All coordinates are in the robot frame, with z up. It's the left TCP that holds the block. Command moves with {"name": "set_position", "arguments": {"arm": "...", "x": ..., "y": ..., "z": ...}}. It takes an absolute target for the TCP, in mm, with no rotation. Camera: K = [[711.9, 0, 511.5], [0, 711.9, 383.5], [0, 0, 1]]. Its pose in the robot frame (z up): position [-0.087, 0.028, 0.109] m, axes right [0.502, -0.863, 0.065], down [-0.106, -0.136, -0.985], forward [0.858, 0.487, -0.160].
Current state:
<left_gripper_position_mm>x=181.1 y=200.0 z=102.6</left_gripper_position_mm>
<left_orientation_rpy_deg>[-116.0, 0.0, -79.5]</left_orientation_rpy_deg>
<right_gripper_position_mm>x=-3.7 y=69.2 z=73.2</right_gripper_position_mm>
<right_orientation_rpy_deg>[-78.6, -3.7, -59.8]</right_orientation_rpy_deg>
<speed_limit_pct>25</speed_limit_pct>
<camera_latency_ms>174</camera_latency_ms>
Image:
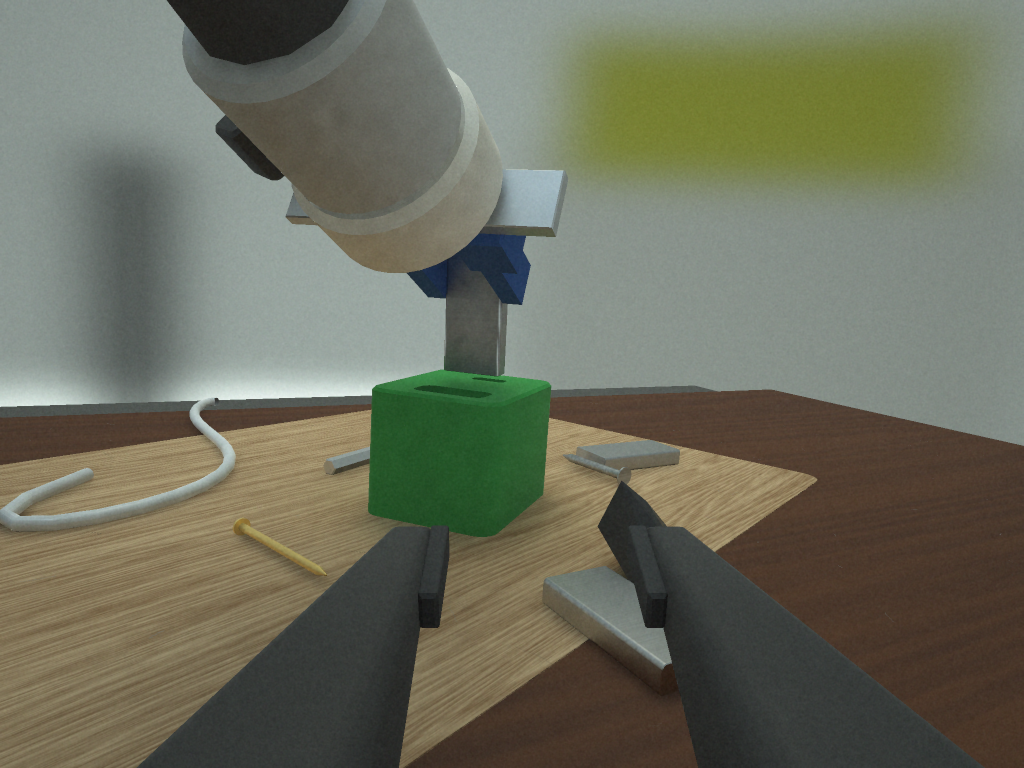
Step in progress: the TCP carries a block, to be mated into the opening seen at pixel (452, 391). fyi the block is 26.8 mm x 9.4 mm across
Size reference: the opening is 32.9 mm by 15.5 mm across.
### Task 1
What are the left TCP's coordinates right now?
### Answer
x=181.1 y=200.0 z=102.6
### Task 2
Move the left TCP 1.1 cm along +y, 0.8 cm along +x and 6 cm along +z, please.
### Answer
{"name": "set_position", "arguments": {"arm": "left", "x": 189.1, "y": 211.0, "z": 162.6}}
